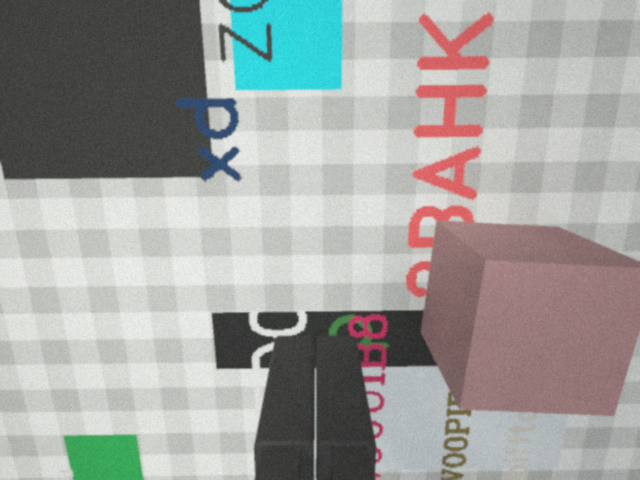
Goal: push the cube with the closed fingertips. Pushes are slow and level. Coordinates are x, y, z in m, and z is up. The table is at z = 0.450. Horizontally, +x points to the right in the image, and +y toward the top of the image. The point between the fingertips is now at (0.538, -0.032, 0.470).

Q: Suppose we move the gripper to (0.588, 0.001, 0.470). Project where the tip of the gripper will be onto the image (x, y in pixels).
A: (531, 225)

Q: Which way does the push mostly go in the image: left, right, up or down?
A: right

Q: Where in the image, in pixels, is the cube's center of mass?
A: (515, 307)

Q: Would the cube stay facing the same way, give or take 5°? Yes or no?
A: No
